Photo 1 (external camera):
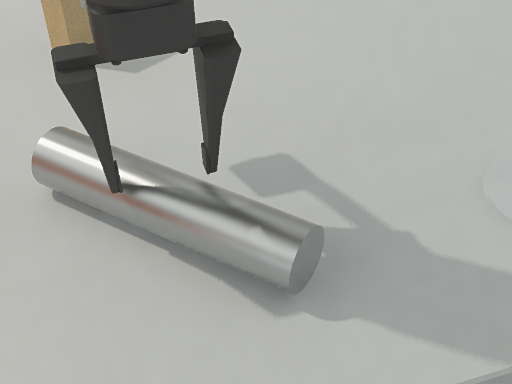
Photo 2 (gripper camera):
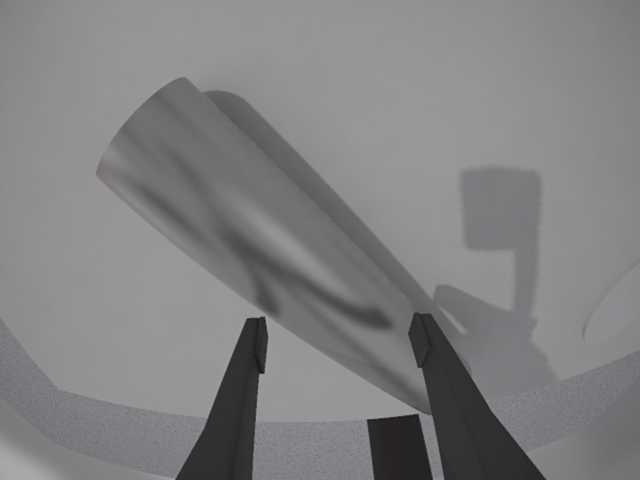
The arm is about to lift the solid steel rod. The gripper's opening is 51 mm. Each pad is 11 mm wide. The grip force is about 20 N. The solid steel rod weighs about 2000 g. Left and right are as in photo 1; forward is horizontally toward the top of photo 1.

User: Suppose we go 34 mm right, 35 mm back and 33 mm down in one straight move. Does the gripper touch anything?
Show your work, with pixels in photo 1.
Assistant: Path of the gripper's tip: (163, 178) to (221, 257)
Height above the table: 38 mm to 5 mm
After 4 mm, a finger hits the solid steel rod at (123, 187).
Answer: Yes
